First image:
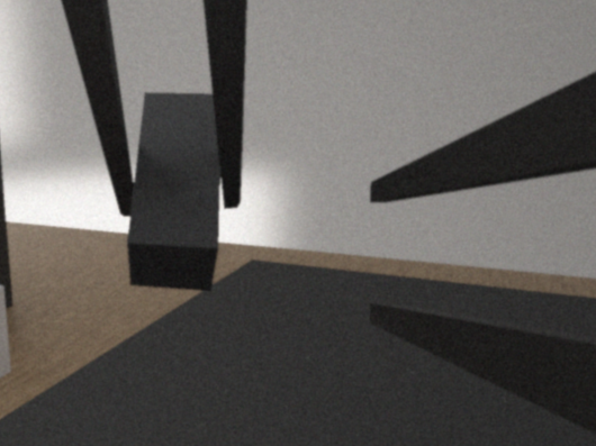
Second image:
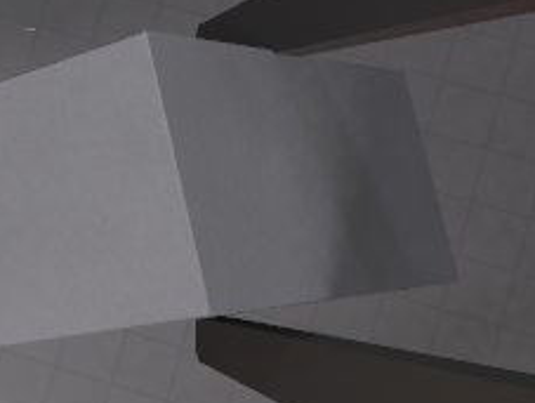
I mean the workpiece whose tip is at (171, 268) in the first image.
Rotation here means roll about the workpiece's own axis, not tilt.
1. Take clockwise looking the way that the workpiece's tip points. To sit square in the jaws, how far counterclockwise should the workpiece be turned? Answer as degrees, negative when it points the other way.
-13
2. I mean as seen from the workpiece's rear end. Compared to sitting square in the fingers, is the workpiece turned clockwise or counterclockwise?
counterclockwise
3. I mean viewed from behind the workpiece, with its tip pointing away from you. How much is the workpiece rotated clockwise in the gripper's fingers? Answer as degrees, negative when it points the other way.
-13
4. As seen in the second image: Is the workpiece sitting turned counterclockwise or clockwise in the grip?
counterclockwise
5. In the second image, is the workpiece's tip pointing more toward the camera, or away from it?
away
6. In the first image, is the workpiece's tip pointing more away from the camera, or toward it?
toward
